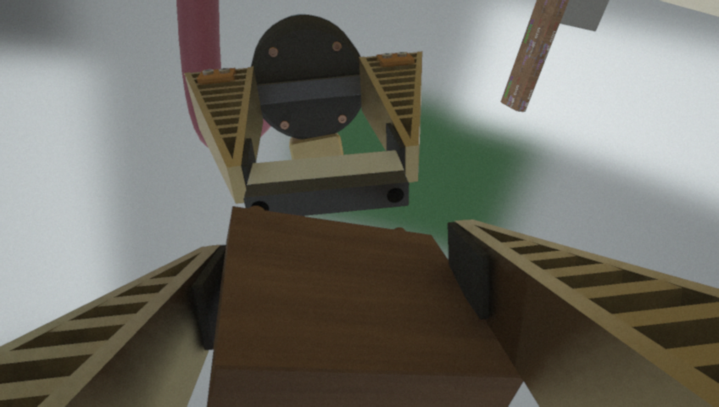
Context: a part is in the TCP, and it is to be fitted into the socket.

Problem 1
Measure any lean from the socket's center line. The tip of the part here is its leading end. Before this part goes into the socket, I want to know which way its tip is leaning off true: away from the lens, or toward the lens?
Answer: Away from the lens
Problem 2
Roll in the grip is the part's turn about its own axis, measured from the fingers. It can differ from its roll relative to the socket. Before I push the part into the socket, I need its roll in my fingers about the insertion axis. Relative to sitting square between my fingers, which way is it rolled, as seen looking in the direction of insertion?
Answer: Clockwise
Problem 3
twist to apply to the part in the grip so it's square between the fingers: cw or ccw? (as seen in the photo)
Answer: ccw
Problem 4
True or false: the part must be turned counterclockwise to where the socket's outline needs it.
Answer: True
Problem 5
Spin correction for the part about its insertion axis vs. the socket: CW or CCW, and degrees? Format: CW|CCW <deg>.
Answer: CCW 20
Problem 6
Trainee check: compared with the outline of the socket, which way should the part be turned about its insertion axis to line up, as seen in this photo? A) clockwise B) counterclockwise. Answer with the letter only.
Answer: B
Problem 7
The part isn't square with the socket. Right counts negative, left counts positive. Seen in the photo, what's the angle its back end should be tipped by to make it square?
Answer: 7°
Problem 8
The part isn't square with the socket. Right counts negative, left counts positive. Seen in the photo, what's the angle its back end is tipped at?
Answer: -7°
